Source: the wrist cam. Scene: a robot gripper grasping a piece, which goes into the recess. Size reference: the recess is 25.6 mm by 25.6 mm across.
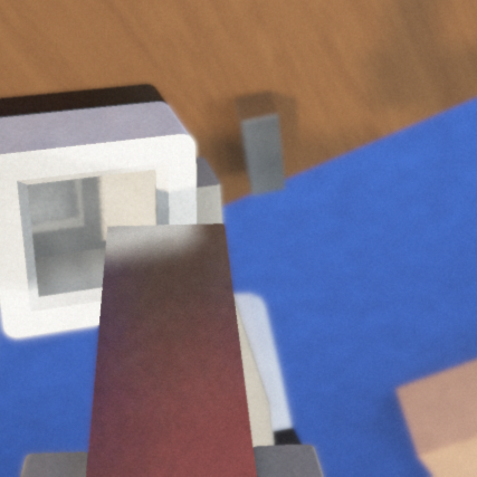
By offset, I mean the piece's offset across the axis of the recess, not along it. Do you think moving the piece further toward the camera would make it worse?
No
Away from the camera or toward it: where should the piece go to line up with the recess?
Toward it
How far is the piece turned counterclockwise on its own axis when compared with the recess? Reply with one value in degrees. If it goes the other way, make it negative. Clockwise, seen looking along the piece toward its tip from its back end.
0
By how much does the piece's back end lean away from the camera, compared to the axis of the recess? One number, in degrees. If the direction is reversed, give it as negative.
1
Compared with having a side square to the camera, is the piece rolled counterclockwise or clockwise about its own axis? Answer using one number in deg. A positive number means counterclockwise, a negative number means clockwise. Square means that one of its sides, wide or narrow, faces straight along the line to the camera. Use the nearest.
0
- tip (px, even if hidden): [167, 271]
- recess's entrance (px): [98, 238]
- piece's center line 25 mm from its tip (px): [169, 355]
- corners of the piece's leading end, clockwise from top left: [110, 227], [221, 224], [220, 312], [115, 315]
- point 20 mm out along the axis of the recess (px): [115, 289]
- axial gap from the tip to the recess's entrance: 9.7 mm
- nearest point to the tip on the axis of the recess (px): [106, 261]
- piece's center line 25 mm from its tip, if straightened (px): [200, 342]
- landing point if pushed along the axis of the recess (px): [156, 248]
